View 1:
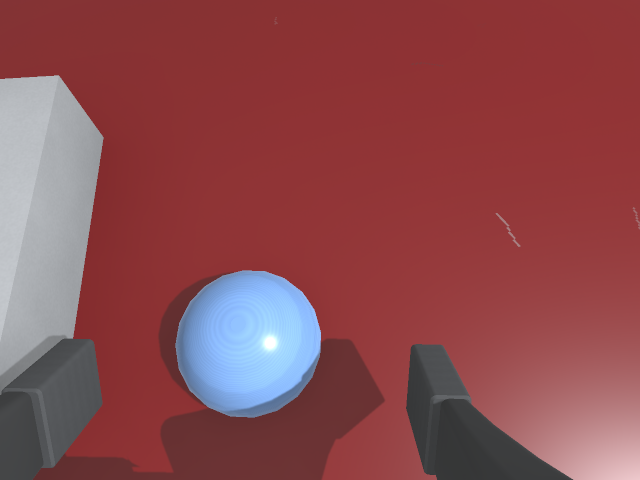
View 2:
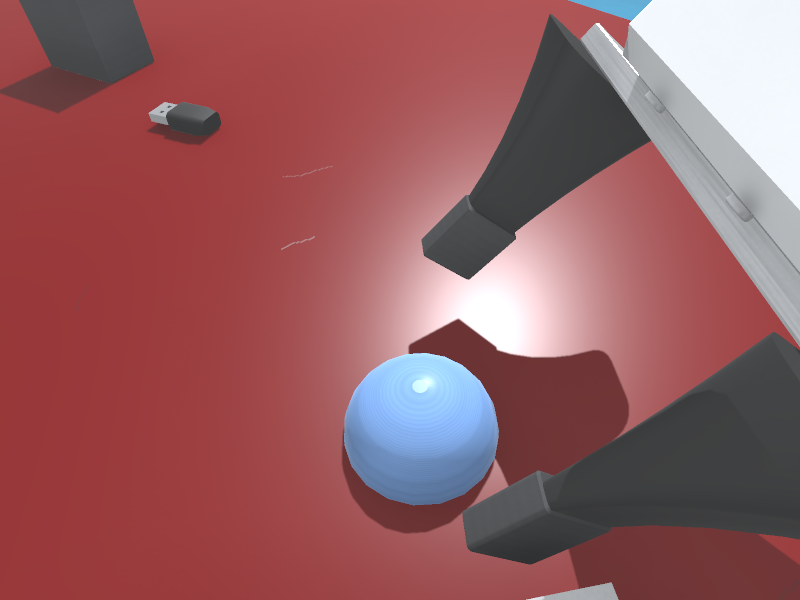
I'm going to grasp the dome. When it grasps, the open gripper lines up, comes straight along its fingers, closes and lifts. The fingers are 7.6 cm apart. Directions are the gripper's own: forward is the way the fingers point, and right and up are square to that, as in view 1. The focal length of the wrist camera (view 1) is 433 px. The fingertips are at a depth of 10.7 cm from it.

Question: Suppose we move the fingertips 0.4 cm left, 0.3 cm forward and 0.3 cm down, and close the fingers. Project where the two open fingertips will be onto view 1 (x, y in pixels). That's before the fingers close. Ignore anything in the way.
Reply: [89, 376] and [387, 381]

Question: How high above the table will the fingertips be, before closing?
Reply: 1.5 cm

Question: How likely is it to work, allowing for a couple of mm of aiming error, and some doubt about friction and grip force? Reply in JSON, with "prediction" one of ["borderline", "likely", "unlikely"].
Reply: {"prediction": "unlikely"}
